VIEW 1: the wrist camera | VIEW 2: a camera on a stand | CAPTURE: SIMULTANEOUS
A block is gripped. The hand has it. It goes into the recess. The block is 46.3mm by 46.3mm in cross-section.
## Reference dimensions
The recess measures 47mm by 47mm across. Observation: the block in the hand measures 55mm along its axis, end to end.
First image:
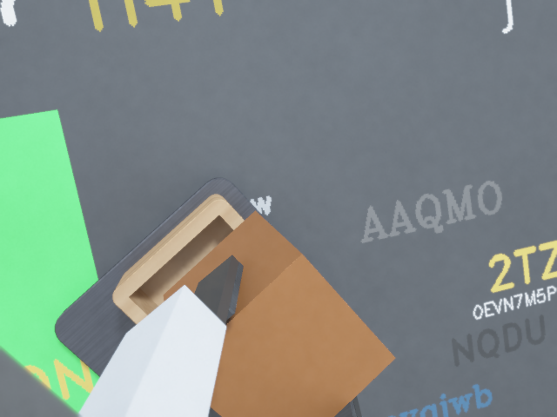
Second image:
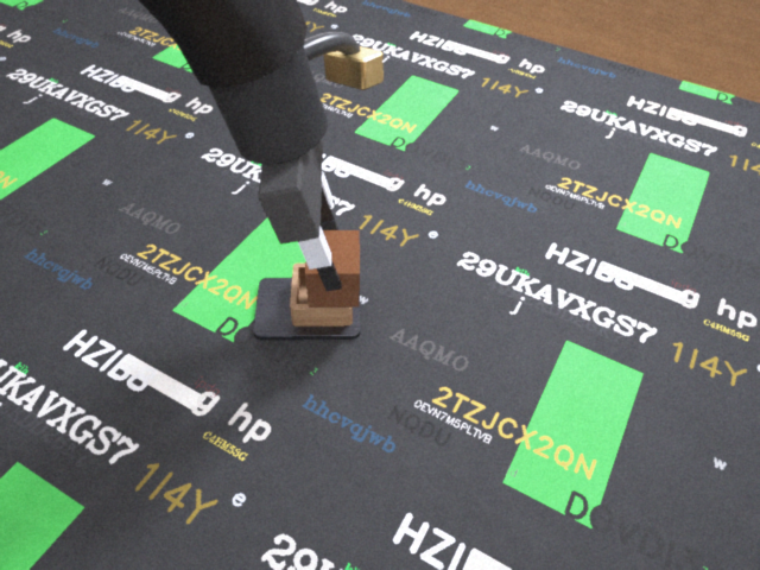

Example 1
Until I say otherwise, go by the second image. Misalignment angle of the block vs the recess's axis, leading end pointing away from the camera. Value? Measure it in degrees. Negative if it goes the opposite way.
8
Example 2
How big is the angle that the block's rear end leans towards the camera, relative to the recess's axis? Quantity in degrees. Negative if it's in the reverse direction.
8
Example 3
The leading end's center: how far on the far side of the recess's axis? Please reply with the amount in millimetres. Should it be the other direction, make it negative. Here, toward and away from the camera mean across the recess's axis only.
-7
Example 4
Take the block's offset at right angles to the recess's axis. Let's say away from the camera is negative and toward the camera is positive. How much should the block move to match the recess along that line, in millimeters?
-7 mm
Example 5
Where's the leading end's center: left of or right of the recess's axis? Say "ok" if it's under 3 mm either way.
Right
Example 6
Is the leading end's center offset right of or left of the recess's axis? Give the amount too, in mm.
11 mm right
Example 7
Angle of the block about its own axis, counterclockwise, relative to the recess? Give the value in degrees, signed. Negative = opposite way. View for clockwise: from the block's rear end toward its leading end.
0
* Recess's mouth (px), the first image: (215, 297)
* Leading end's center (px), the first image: (249, 292)
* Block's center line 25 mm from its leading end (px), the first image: (265, 319)
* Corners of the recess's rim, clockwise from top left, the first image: (128, 297), (219, 214), (296, 297), (211, 377)
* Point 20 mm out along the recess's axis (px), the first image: (218, 313)
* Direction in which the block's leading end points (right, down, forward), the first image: [-0.27, -0.21, 0.94]
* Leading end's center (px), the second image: (334, 286)
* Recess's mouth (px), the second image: (322, 284)
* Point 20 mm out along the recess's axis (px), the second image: (321, 270)
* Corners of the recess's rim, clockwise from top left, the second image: (298, 266), (346, 266), (346, 303), (296, 304)
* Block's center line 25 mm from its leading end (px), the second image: (333, 271)
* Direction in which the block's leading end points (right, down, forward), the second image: [-0.04, 0.55, 0.84]
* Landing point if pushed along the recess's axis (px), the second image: (334, 290)
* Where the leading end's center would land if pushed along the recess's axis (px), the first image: (247, 288)
